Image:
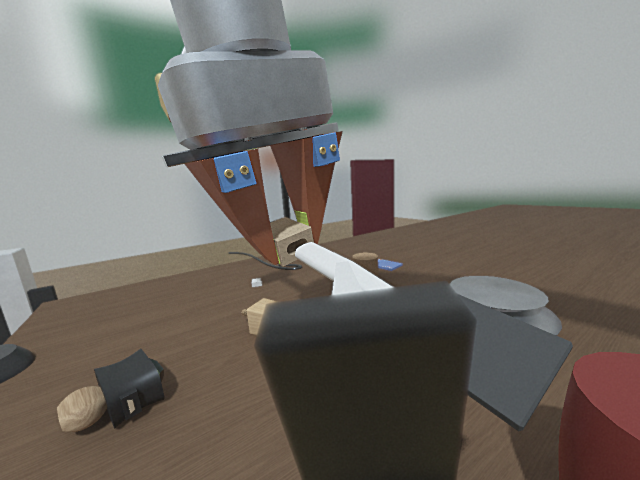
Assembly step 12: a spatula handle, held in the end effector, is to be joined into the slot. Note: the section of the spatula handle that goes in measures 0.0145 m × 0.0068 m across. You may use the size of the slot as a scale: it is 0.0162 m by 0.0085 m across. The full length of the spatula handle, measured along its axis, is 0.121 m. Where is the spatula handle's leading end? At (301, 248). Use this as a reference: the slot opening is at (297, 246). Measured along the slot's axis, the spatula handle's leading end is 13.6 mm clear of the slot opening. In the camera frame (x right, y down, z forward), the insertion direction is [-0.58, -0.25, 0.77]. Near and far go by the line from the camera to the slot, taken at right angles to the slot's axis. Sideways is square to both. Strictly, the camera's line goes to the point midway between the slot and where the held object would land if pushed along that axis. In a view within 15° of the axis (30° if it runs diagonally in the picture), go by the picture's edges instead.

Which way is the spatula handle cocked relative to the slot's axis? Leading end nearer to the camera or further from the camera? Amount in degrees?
1.3 degrees further
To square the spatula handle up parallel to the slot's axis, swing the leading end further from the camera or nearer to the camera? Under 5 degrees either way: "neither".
neither
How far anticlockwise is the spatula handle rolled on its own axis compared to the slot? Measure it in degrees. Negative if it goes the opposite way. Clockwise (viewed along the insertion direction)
7.1
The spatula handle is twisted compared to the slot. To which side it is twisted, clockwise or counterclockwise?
Counterclockwise
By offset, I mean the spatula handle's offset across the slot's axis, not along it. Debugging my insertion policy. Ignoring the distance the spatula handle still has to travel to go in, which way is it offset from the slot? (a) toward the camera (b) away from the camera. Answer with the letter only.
a
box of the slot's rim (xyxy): [286, 238, 307, 255]
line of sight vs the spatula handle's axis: 35.4 degrees
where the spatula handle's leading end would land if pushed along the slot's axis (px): (290, 242)
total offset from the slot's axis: 0.6 cm
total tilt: 1.4 degrees
